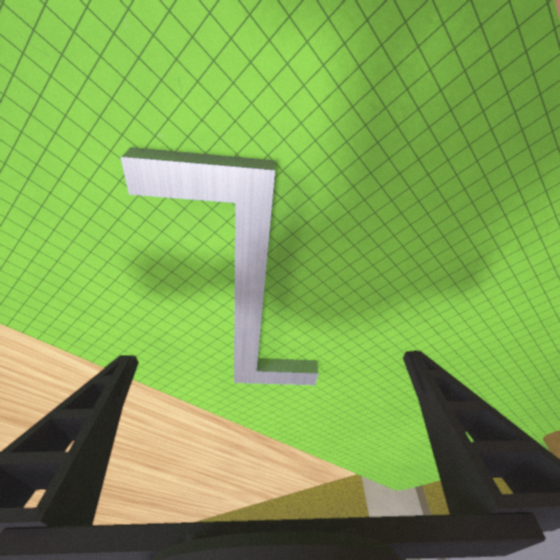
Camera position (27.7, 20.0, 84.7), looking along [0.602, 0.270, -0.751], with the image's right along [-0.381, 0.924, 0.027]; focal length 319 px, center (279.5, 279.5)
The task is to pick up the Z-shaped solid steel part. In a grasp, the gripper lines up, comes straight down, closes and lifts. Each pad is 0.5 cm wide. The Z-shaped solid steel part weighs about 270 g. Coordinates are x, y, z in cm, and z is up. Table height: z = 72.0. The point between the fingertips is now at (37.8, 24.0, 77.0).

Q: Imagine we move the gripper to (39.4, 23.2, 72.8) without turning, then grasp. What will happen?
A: It's held firmly, and lifts cleanly.

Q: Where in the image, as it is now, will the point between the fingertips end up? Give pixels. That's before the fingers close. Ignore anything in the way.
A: (246, 303)

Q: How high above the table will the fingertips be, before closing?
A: 0.8 cm

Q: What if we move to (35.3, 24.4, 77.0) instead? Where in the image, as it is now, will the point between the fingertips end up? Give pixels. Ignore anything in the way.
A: (307, 320)

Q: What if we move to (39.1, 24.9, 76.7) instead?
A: (280, 372)

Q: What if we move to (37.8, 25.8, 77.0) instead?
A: (311, 364)

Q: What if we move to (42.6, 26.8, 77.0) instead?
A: (288, 418)

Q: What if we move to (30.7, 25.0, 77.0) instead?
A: (395, 222)

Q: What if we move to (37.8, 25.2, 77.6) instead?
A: (298, 375)

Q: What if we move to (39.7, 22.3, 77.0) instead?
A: (218, 373)
